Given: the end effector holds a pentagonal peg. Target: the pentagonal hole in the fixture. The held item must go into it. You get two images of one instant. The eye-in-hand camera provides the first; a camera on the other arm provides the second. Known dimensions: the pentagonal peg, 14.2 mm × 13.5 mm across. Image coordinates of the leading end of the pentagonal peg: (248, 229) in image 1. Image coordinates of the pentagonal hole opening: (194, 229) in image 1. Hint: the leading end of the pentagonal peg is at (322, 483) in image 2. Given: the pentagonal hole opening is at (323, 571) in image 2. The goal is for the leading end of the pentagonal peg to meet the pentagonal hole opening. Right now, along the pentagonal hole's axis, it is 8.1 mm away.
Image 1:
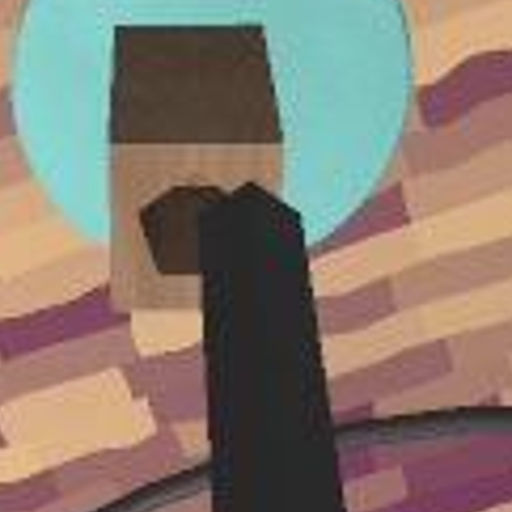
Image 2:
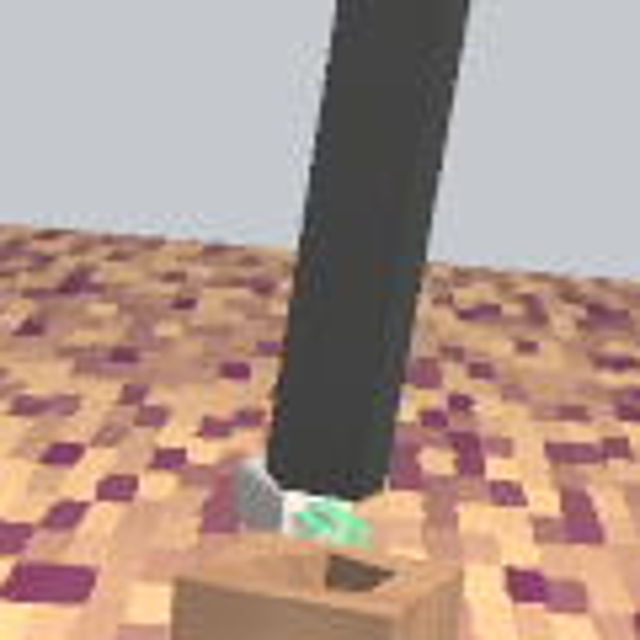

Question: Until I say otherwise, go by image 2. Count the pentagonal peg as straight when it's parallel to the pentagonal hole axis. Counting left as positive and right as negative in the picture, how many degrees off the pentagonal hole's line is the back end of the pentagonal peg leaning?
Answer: -4°
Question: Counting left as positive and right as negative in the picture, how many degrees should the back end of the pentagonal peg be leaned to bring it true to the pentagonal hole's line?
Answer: 4°
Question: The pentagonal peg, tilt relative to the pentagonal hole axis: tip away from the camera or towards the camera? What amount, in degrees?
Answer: away, 2°
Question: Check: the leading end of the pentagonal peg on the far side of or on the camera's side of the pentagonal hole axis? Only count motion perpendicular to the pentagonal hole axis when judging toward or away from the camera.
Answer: far side
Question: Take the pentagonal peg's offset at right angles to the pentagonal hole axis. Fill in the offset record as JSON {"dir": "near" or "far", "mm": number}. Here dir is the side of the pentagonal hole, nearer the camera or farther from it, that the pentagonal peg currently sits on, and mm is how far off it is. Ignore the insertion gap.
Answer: {"dir": "far", "mm": 8.0}
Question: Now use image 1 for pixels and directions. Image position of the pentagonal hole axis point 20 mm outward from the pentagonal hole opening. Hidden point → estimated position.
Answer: (198, 292)
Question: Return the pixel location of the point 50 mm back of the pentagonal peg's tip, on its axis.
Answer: (269, 446)
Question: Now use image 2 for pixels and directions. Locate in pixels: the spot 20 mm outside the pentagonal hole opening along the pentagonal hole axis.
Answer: (338, 394)
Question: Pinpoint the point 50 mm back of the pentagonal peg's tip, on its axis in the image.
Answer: (397, 33)
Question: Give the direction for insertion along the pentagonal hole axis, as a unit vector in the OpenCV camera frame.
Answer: [-0.09, 0.94, 0.32]
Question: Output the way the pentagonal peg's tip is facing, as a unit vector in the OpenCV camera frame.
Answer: [-0.17, 0.93, 0.34]
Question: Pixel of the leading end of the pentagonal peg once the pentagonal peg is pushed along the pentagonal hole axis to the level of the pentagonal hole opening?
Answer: (317, 552)
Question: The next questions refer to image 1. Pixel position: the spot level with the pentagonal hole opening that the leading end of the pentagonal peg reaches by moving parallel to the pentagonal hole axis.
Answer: (245, 205)
